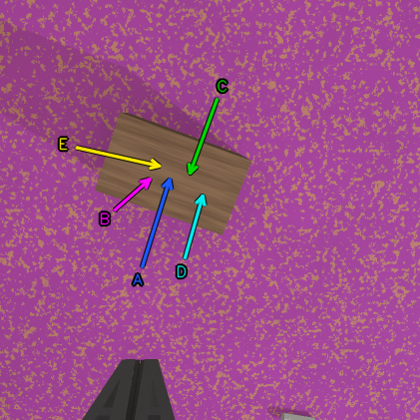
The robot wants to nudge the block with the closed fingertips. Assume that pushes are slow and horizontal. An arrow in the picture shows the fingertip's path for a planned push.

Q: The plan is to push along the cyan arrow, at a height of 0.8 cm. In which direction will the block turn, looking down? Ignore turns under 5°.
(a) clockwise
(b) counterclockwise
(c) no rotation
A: b
